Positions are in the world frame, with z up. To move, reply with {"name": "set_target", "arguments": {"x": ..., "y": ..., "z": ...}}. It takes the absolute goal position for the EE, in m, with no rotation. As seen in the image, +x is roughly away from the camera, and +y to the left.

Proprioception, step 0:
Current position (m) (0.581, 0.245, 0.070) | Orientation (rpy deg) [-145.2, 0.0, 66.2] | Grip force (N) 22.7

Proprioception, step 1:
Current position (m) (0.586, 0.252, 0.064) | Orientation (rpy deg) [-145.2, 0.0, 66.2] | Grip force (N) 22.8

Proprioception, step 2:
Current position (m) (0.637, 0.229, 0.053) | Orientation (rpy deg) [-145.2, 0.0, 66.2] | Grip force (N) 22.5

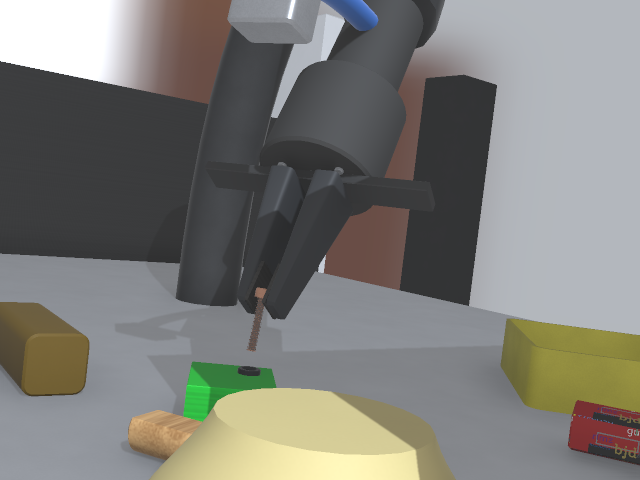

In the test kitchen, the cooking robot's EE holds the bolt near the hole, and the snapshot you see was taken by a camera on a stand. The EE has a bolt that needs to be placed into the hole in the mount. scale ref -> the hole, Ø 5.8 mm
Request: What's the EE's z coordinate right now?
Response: 0.053 m

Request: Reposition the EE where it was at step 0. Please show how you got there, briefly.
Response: Now at (0.637, 0.229, 0.053)
Move by (-0.056, 0.016, 0.017)
x: 0.637 - 0.056 = 0.581
y: 0.229 + 0.016 = 0.245
z: 0.053 + 0.017 = 0.070
=> {"name": "set_target", "arguments": {"x": 0.581, "y": 0.245, "z": 0.070}}

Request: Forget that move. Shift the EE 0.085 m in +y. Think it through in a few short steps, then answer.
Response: Now at (0.637, 0.229, 0.053)
Move by (0.000, 0.085, 0.000)
x: 0.637 + 0.000 = 0.637
y: 0.229 + 0.085 = 0.314
z: 0.053 + 0.000 = 0.053
=> {"name": "set_target", "arguments": {"x": 0.637, "y": 0.314, "z": 0.053}}
